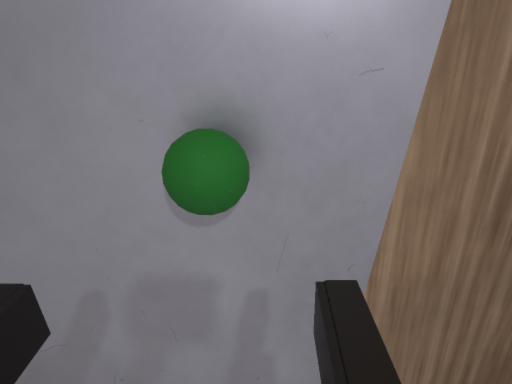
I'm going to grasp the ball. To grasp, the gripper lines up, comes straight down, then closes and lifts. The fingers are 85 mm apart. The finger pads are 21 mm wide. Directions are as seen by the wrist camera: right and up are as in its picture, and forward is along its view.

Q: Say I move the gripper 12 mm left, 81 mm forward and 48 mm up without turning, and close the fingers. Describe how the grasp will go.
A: It's held firmly, and lifts cleanly.
